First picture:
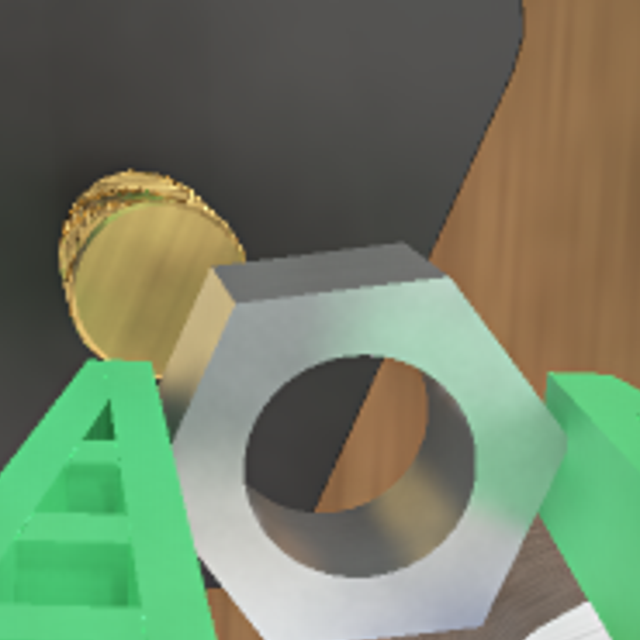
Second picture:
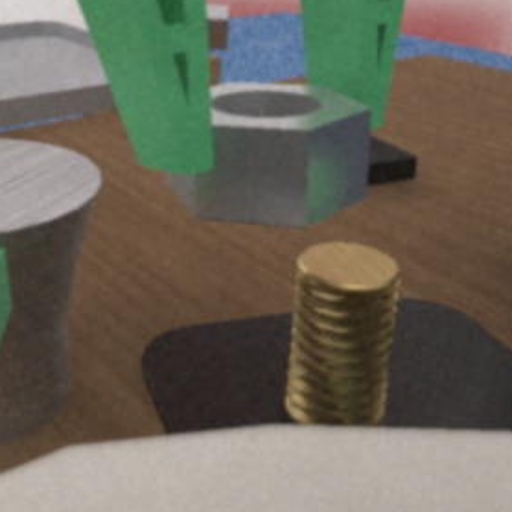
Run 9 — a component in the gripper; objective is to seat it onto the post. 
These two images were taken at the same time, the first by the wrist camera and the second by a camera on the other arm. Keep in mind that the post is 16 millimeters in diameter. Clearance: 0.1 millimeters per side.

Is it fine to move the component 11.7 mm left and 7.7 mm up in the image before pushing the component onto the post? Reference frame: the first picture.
No. Swing the component's back end 2.6° up in the image, pivoting on its leading end. Then make that move, and slide it straight on.
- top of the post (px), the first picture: (160, 290)
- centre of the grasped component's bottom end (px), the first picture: (323, 413)
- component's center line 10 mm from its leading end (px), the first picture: (349, 452)
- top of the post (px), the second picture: (348, 262)
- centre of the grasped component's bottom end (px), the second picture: (263, 192)
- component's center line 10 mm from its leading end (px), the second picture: (264, 127)
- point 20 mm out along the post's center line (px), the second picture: (361, 139)
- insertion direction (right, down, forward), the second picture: [-0.01, 0.94, 0.33]
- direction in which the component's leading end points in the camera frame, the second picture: [0.02, 0.95, 0.30]
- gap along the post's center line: 11.9 mm
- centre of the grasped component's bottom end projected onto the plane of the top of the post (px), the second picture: (258, 264)
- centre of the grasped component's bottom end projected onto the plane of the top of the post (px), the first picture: (297, 380)
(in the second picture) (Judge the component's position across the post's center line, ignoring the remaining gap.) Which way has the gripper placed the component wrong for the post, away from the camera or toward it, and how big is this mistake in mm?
Toward the camera, 3.8 mm.
